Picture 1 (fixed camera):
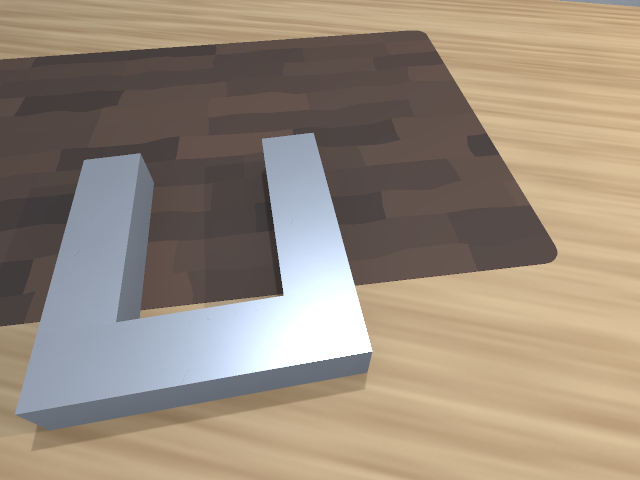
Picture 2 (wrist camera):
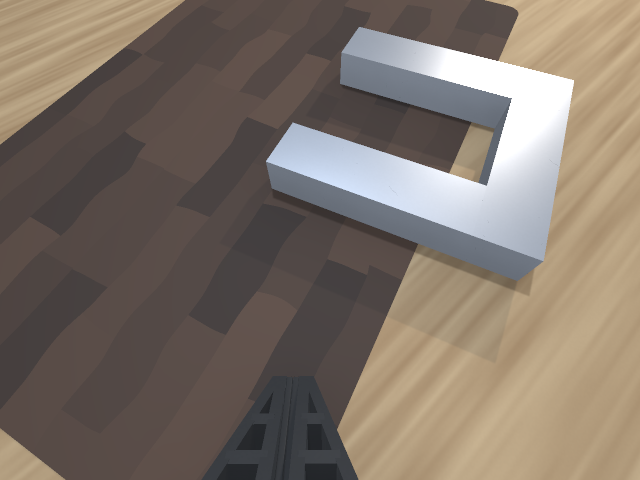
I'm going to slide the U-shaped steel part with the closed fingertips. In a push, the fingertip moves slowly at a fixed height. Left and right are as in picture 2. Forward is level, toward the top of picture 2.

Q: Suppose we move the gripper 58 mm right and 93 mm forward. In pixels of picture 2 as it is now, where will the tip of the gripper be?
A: (429, 161)

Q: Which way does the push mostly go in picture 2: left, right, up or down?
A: up

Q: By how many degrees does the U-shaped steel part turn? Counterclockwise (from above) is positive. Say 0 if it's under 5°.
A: 0

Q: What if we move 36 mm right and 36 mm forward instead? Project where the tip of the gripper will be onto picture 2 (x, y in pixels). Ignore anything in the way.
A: (392, 279)

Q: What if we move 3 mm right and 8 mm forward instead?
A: (304, 357)
